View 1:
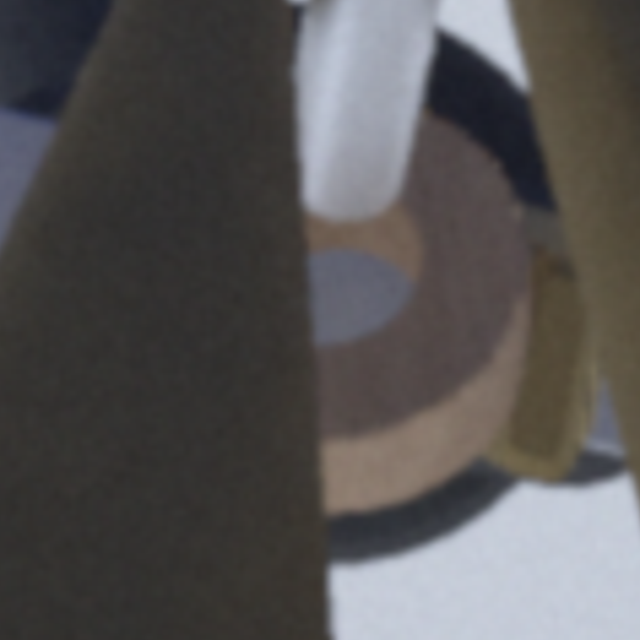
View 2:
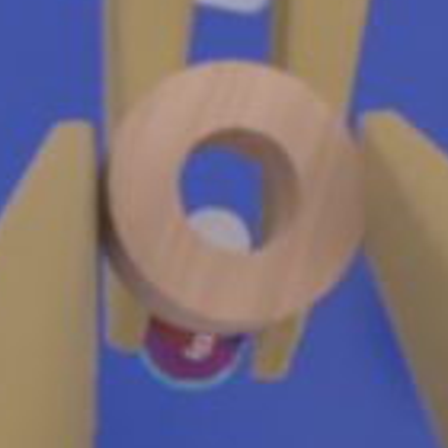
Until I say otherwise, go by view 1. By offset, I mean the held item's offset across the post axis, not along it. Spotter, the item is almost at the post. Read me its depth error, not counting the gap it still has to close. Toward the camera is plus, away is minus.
+2.3 mm
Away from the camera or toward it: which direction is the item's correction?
Away from the camera.
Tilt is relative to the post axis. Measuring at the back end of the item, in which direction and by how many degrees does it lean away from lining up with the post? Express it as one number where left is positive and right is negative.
-10.4°
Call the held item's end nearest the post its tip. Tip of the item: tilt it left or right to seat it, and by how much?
Right by 10.4°
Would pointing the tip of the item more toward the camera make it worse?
Yes
